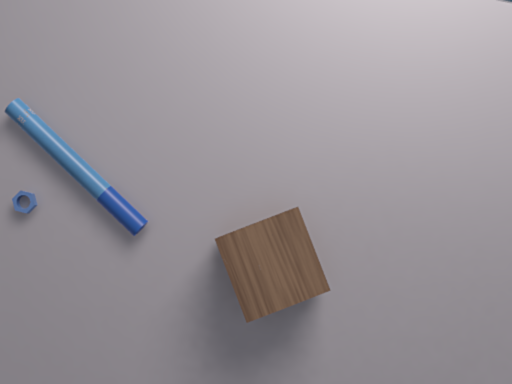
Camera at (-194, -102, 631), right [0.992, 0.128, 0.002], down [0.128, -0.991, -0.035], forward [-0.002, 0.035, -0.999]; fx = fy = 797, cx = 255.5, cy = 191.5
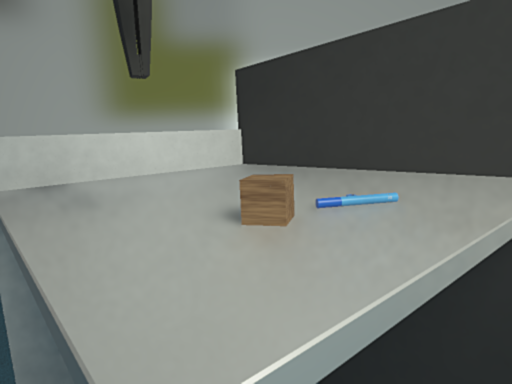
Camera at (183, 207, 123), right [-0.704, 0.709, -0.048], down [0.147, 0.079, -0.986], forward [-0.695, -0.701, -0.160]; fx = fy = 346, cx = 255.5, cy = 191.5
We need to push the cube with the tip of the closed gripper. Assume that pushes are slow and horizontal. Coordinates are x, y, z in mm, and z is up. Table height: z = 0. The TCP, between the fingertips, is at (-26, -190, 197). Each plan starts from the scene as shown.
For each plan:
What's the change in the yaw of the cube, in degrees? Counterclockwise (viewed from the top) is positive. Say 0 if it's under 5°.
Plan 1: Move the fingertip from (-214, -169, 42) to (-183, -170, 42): 27
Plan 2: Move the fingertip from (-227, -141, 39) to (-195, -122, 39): -28
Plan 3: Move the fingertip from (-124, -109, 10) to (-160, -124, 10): 0
